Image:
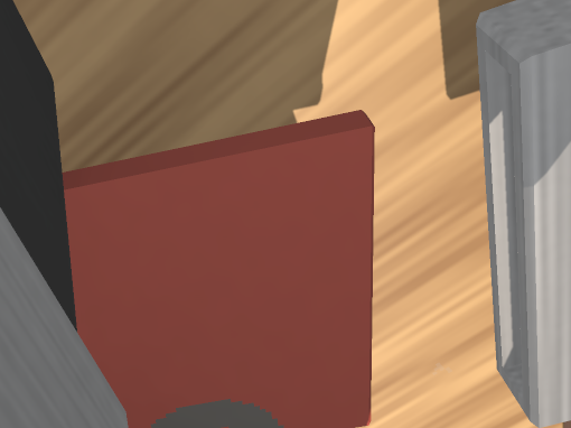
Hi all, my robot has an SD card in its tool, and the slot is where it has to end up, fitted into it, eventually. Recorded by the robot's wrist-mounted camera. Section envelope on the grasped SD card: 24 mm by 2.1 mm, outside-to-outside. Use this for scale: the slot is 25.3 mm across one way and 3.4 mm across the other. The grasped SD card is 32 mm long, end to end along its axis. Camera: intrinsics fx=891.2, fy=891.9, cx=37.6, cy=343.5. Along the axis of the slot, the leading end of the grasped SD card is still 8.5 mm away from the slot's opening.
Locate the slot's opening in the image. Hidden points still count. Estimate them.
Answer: [506, 244]
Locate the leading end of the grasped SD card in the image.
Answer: [368, 285]
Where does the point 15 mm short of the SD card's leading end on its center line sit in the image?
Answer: [139, 327]
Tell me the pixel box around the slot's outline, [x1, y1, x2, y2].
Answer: [485, 50, 522, 400]
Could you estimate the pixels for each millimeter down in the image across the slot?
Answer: 15.9
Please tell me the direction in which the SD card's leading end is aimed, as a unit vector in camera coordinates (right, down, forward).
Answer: [0.97, -0.18, -0.13]
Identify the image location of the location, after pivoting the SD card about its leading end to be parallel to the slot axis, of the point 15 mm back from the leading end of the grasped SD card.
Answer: [146, 350]
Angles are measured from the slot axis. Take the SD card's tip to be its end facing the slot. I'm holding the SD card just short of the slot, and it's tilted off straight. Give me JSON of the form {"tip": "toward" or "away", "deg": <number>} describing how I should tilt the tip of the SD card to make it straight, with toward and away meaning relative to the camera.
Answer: {"tip": "toward", "deg": 5}
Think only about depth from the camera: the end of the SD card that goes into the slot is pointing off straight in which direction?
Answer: Away from the camera
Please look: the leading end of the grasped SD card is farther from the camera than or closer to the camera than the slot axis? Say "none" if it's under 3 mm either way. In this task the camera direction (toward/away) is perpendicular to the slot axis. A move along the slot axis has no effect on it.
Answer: none
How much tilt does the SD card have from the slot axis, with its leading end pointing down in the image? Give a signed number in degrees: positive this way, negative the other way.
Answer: +6
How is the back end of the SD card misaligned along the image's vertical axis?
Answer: Tilted up
